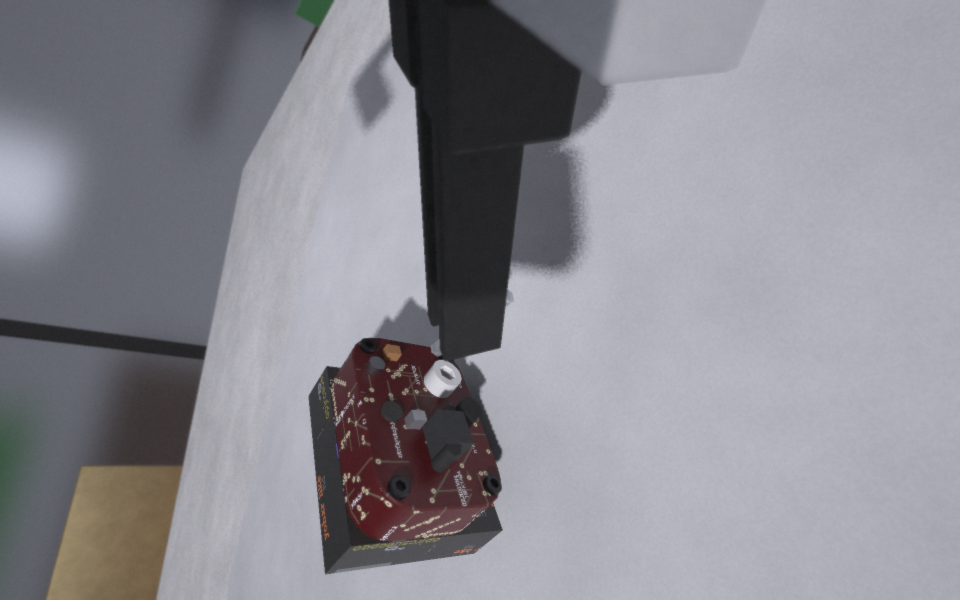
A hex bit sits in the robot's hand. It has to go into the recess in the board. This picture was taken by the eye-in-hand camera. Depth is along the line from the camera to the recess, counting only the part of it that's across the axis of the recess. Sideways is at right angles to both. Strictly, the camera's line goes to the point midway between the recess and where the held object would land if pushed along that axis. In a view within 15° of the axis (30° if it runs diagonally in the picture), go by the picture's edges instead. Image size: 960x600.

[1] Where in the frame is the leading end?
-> [436, 350]
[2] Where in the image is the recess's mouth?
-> [447, 372]
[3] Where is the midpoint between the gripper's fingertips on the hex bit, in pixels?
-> [463, 333]
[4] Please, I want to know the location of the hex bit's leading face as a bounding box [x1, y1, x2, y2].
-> [430, 343, 442, 356]
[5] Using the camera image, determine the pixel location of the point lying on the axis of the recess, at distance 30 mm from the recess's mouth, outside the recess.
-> [502, 305]
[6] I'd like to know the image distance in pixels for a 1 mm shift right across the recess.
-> 3.2
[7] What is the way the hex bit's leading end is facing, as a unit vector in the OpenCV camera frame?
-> [-0.57, 0.48, 0.66]
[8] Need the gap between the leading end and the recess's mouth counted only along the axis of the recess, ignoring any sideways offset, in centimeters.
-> 0.95 cm
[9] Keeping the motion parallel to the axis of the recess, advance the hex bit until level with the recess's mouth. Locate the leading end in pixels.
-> [420, 371]
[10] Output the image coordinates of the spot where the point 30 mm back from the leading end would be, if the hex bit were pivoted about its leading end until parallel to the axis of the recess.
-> [494, 274]
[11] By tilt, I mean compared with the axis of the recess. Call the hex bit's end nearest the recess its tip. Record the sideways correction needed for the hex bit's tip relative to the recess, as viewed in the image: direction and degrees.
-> Right, 10°
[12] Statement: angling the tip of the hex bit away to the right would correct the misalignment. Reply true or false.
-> true
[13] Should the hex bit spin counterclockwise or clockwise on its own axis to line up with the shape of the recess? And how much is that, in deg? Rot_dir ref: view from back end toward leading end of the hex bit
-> Hard to tell from this view: somewhere between 19° clockwise and 9° counterclockwise. I'd look again from closer, or from another side.
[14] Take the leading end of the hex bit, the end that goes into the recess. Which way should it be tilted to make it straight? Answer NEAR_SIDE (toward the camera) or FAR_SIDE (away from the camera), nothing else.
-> NEAR_SIDE
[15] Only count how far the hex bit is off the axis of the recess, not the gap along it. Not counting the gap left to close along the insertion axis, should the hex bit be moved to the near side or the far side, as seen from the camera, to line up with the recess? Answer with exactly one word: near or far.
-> far
